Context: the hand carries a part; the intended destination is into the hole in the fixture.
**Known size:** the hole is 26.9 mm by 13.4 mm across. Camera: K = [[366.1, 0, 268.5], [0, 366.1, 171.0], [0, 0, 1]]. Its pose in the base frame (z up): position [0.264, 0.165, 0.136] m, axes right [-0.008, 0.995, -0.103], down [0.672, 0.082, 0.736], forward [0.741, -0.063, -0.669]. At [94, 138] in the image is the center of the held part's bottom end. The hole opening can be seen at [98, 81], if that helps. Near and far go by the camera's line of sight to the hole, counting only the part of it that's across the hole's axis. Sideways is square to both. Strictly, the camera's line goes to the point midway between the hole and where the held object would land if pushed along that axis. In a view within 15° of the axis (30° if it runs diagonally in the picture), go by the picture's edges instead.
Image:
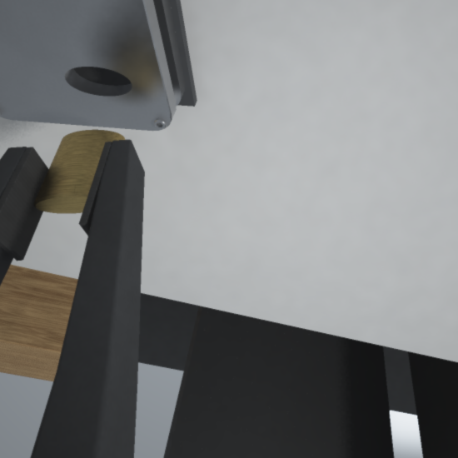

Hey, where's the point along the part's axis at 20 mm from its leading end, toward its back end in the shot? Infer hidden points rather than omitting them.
[80, 177]

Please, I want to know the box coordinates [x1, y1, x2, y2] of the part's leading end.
[64, 129, 123, 147]

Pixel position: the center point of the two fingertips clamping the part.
[80, 161]

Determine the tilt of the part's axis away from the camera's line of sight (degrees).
47

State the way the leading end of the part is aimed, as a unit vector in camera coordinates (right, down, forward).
[-0.07, -0.75, 0.66]

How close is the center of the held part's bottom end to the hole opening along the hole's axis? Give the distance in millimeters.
16.5 mm

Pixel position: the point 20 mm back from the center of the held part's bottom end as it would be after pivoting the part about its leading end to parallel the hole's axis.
[70, 177]

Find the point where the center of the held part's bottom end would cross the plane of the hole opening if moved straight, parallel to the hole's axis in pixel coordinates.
[110, 112]

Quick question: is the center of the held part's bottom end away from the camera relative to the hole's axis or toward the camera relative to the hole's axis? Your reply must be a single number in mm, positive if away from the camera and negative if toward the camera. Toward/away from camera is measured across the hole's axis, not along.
11.3

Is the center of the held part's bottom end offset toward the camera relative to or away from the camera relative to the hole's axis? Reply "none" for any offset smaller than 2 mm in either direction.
Away

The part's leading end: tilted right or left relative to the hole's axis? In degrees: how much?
8 degrees left

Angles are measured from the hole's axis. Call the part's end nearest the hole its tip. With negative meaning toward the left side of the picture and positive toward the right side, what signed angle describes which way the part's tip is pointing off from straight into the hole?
-8°

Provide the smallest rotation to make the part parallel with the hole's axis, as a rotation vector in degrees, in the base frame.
[10, 0, 0]

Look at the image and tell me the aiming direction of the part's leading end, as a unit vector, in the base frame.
[-0.01, -0.17, -0.98]

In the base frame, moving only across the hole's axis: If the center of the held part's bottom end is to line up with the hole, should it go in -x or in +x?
-x

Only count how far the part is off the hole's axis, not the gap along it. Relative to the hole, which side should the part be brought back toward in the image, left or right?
Left

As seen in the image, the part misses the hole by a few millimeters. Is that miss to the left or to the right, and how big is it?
To the right, 9.9 mm

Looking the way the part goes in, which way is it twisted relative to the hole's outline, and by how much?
Counterclockwise, 2°

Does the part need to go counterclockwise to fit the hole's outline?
No

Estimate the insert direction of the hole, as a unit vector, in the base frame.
[0.00, 0.00, -1.00]

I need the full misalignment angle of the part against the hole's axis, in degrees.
10
